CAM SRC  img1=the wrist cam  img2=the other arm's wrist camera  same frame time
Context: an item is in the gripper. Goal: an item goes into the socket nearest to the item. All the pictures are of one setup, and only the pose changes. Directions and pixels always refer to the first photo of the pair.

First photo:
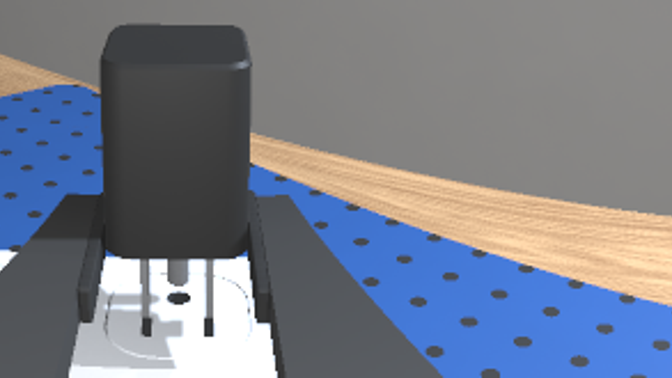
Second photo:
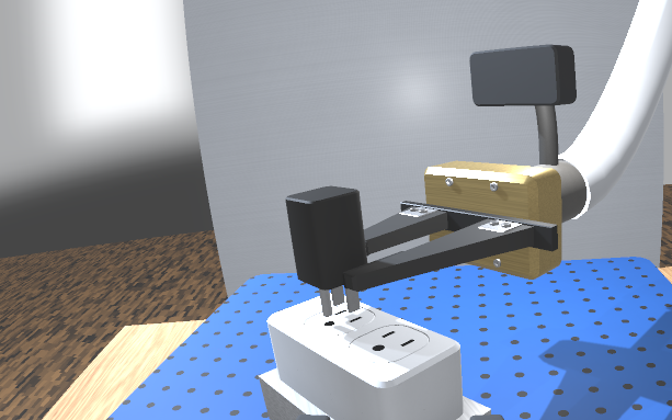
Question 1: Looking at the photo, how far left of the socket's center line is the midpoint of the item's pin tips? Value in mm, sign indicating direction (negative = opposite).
0.0

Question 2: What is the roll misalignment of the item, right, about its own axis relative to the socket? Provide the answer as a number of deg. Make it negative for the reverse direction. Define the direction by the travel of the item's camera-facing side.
0

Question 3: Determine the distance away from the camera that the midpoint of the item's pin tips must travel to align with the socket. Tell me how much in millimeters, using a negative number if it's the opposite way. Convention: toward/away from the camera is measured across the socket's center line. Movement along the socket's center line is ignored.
0.0

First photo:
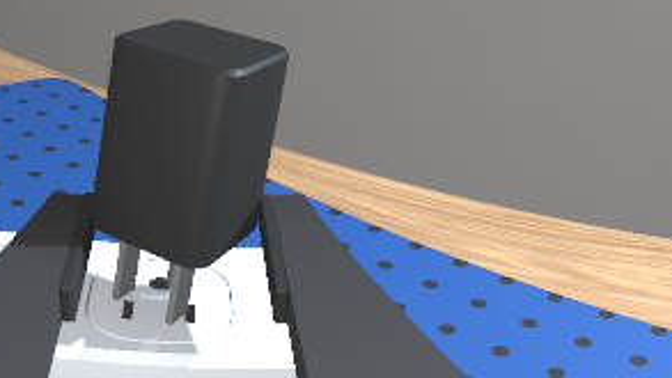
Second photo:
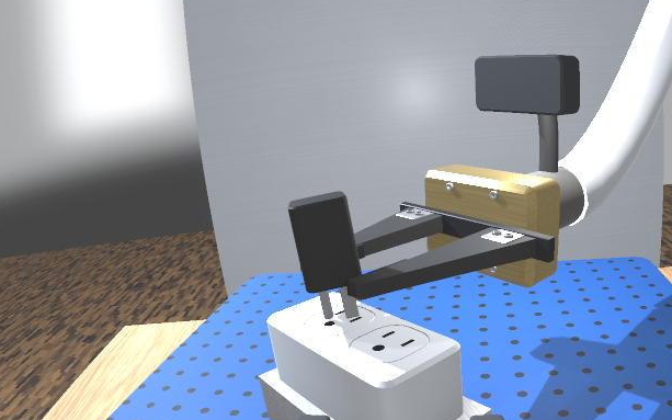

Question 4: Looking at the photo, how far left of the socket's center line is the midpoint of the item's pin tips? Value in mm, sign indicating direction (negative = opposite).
-0.5

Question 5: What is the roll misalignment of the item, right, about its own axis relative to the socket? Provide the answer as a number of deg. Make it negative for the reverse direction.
-30

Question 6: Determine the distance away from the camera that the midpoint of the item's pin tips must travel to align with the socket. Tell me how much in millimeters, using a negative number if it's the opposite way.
+1.7

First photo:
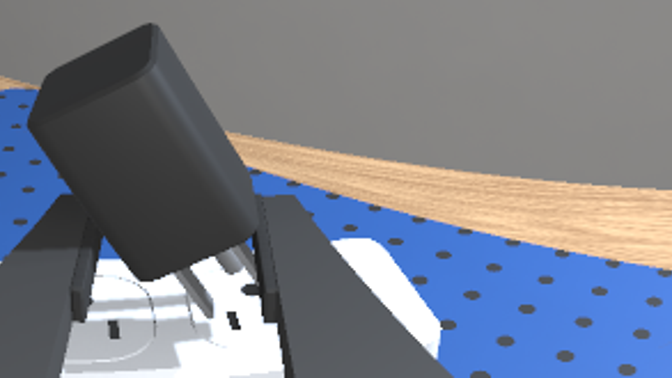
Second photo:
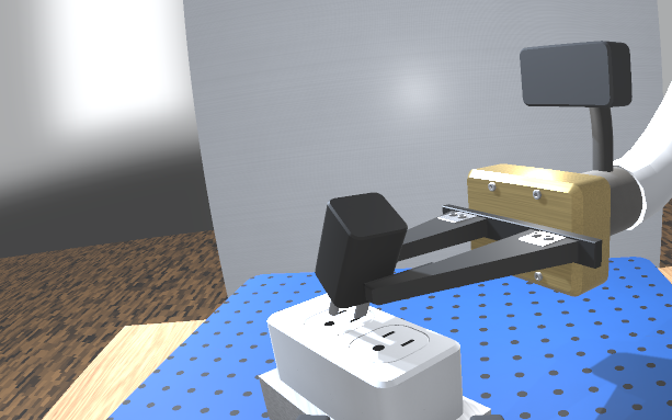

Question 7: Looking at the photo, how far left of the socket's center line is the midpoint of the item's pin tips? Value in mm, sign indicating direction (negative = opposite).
+4.5

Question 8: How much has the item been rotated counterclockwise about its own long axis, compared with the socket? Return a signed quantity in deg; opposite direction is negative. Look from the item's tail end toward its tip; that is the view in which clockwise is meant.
-8

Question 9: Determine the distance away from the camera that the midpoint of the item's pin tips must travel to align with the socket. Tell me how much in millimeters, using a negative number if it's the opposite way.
+1.5

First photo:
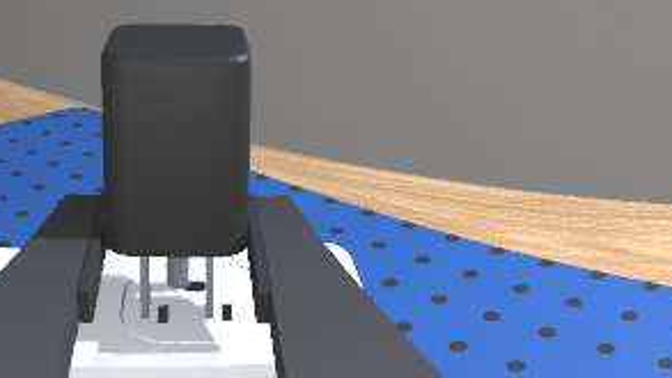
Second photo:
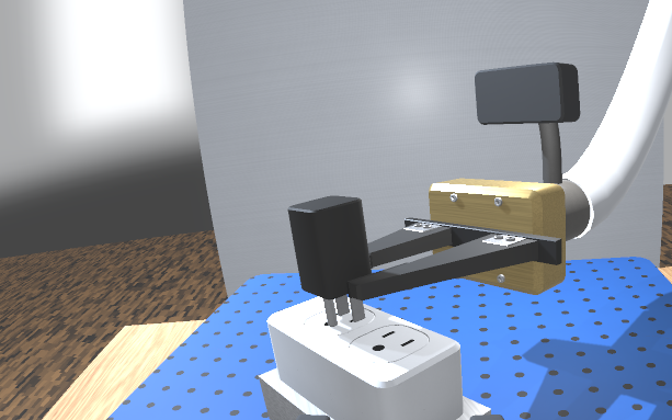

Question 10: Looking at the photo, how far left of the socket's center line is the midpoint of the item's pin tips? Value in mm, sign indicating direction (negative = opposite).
+3.5

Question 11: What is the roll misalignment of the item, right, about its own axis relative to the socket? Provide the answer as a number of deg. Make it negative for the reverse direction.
0

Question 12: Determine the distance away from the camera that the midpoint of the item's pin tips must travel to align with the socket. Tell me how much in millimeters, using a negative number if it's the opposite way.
-0.4

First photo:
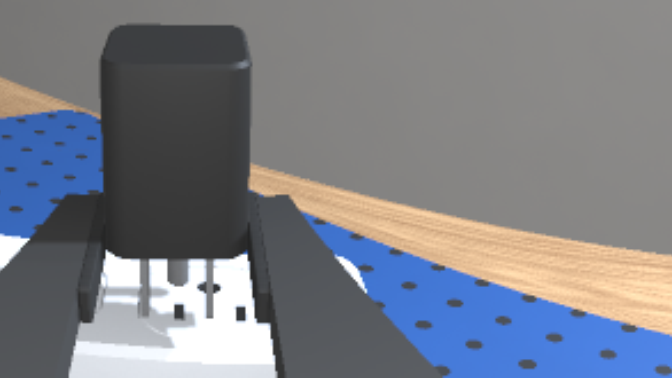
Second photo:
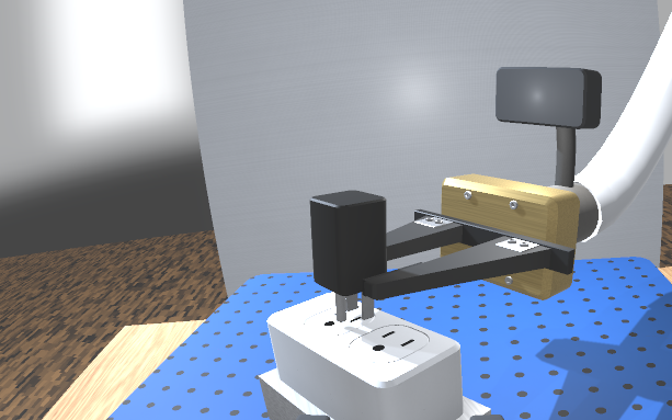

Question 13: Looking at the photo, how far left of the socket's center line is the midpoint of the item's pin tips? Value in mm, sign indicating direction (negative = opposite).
+6.7

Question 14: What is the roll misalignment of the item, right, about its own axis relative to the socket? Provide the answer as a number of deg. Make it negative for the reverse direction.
0

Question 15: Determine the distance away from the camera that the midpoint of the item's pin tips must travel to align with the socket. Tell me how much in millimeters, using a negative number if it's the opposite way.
+3.0

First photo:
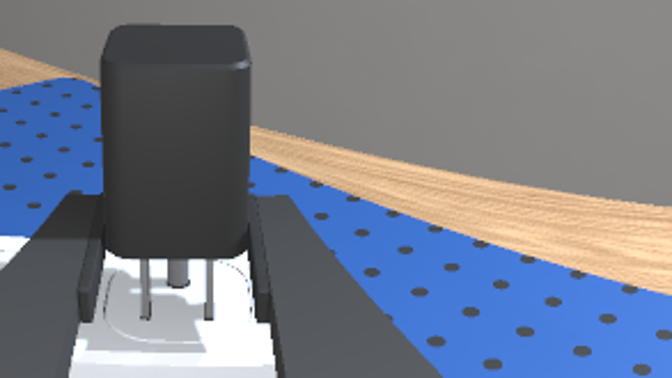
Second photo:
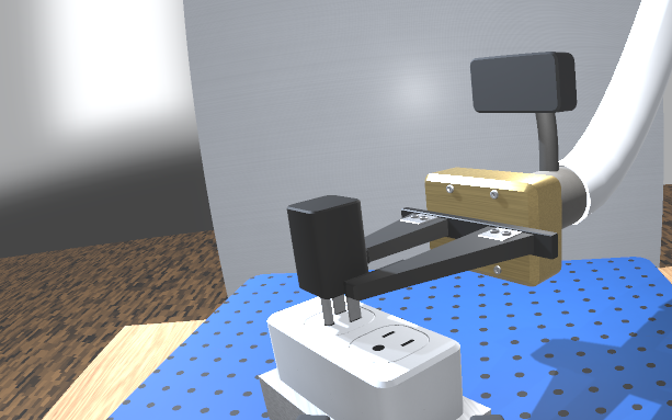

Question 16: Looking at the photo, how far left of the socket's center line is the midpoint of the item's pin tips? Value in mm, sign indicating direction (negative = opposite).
0.0

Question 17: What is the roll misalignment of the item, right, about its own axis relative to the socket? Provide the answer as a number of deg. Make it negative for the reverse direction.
0

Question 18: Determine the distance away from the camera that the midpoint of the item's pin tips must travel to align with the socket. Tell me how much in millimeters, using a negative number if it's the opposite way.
0.0
